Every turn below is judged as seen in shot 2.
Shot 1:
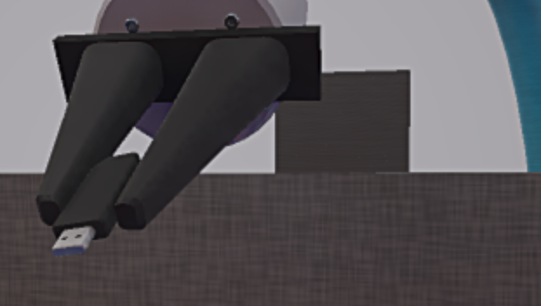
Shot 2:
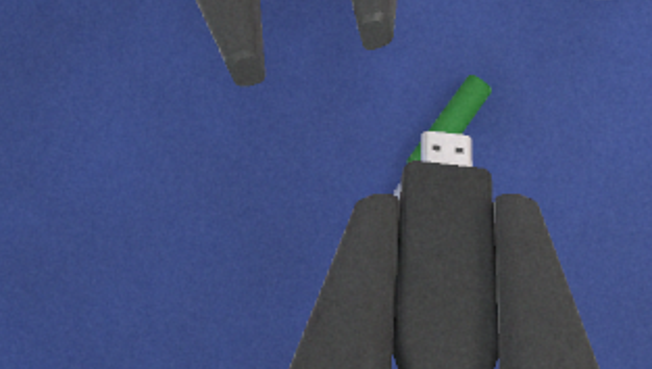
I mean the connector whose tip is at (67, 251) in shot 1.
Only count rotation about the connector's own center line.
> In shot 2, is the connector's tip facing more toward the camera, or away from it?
away

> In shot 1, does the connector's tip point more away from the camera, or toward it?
toward

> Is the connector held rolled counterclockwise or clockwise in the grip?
clockwise

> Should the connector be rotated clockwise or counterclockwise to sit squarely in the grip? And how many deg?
counterclockwise, 12 deg
